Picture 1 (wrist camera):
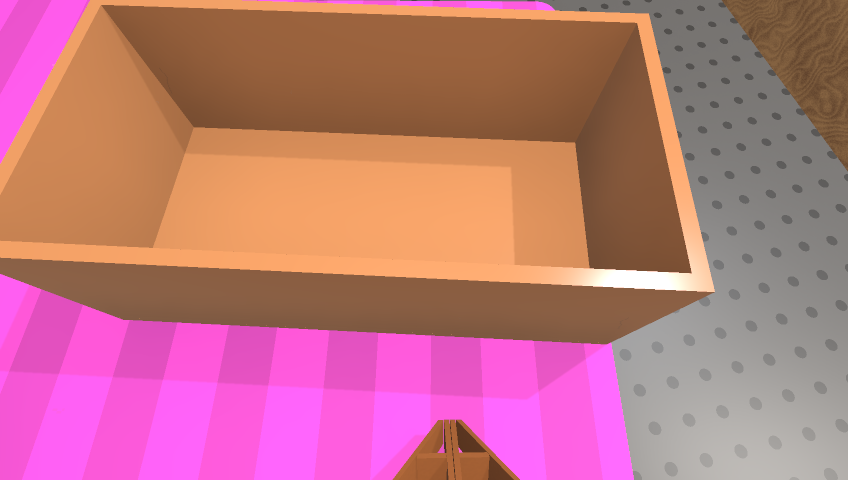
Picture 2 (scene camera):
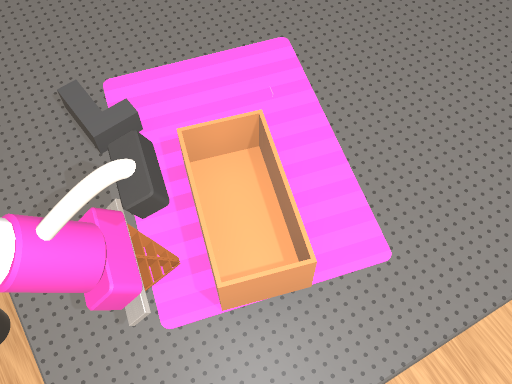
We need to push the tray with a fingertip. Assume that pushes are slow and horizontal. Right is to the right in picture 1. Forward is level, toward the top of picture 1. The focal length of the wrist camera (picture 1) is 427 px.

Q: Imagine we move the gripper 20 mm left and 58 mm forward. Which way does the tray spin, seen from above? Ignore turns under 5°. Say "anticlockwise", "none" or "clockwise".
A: none

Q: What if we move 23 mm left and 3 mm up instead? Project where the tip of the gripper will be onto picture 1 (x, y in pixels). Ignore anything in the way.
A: (367, 431)

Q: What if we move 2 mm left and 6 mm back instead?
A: (442, 453)

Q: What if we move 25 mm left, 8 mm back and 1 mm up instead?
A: (361, 462)
